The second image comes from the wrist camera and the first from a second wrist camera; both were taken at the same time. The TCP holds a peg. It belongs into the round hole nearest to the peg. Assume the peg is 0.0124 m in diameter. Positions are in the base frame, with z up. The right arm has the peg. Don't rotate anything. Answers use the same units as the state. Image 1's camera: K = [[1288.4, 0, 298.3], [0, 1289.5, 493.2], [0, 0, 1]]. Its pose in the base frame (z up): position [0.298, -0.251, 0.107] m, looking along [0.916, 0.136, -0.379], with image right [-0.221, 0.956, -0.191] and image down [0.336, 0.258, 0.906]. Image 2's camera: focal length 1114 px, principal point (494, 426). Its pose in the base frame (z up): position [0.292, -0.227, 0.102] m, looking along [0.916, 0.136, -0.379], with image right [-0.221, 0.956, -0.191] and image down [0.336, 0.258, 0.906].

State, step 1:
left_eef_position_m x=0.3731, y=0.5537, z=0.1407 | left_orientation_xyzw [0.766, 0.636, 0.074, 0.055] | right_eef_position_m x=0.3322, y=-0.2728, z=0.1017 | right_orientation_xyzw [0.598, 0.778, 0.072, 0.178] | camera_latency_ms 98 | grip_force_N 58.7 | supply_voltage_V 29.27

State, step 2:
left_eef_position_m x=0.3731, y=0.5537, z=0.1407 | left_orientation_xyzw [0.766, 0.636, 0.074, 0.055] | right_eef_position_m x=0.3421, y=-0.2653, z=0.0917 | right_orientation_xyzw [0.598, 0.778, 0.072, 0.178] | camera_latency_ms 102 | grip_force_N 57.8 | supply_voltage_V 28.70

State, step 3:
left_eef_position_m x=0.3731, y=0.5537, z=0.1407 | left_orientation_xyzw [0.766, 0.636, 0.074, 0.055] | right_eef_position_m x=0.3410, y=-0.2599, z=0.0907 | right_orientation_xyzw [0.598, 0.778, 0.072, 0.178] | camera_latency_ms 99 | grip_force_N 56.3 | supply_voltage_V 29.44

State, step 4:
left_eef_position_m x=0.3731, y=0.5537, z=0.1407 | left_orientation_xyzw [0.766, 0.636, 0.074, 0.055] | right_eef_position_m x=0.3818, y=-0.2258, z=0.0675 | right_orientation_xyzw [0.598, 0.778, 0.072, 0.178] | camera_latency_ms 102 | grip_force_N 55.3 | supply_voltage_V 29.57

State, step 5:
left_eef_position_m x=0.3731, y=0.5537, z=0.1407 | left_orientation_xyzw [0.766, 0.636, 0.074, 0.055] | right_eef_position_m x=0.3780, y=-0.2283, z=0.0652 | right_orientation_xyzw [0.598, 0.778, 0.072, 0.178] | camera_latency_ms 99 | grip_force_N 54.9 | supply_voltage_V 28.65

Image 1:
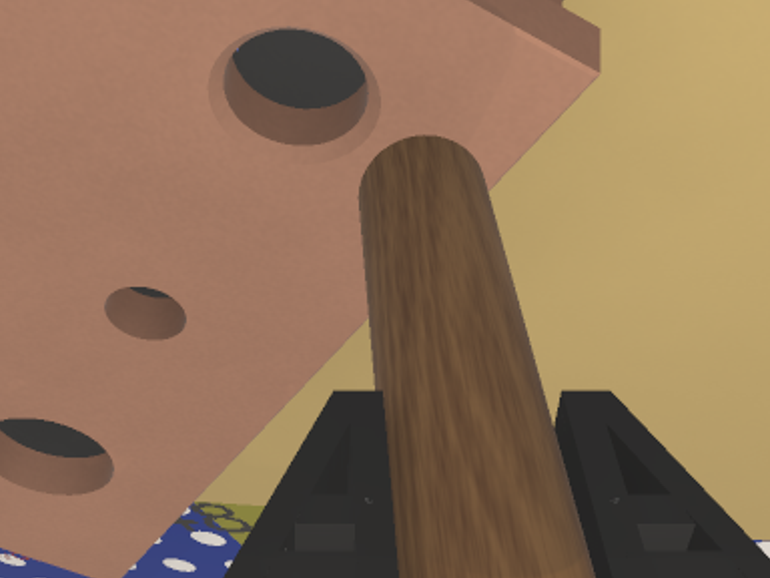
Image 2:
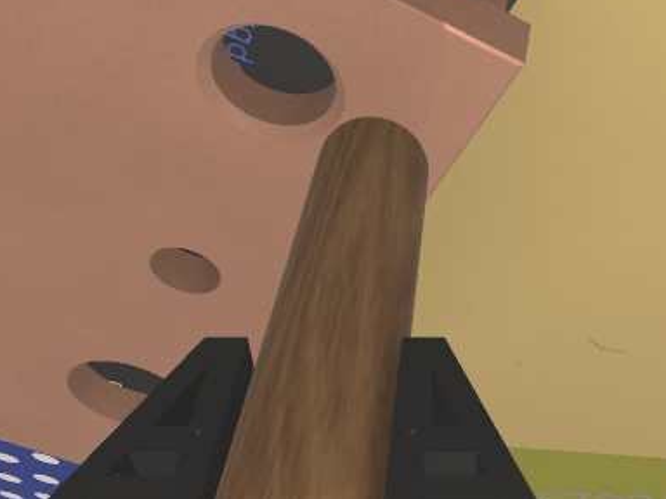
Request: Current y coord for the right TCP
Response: -0.2283 m

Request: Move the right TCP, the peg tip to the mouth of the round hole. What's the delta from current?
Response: x=0.0028, y=-0.0141, z=-0.0082

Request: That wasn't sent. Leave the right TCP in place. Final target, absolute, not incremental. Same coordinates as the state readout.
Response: x=0.3780, y=-0.2283, z=0.0652

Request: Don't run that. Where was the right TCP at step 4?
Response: x=0.3818, y=-0.2258, z=0.0675

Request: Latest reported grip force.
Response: 54.9 N
